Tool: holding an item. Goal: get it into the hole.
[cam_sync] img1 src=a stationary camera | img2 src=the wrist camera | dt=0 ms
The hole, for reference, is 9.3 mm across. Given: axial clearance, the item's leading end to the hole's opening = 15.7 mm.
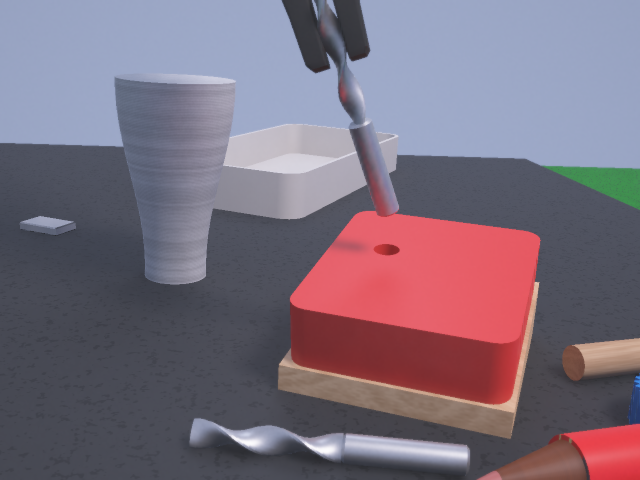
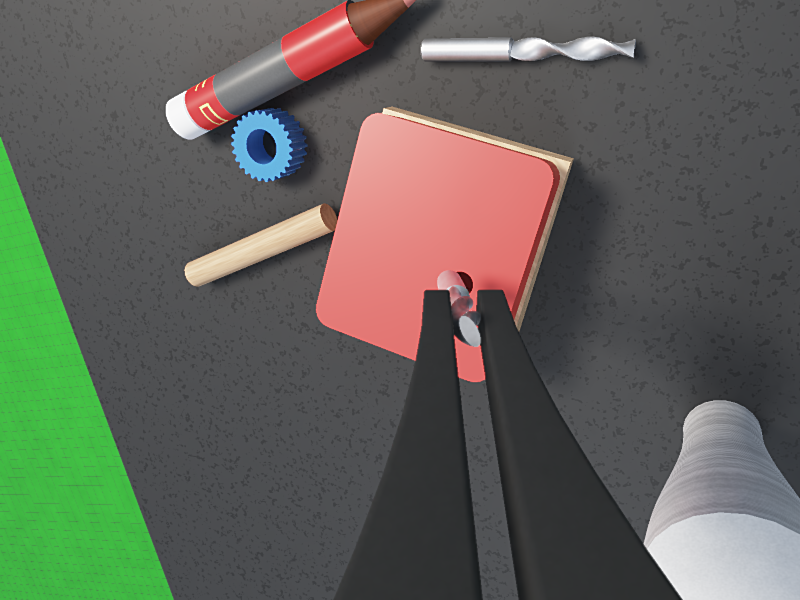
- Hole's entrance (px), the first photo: (386, 249)
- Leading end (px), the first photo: (388, 212)
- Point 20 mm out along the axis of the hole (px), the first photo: (388, 197)
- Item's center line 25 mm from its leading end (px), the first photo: (367, 145)
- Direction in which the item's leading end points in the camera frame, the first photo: [0.32, 0.86, 0.40]
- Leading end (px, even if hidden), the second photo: (449, 281)
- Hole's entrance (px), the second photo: (460, 284)
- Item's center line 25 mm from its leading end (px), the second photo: (454, 294)
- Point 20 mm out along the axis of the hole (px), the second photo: (445, 294)
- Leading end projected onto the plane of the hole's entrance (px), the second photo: (460, 274)
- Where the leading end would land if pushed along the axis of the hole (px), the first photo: (386, 253)
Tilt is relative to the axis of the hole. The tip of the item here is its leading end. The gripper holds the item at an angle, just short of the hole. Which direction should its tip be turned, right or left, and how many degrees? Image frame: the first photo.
Left, 18 degrees
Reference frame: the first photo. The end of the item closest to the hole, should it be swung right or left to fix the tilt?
It should be swung left.
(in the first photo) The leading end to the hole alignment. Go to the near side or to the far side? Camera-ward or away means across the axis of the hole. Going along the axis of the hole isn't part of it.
Far side
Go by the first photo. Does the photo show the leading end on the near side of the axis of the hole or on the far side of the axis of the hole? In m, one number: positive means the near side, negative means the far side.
0.003
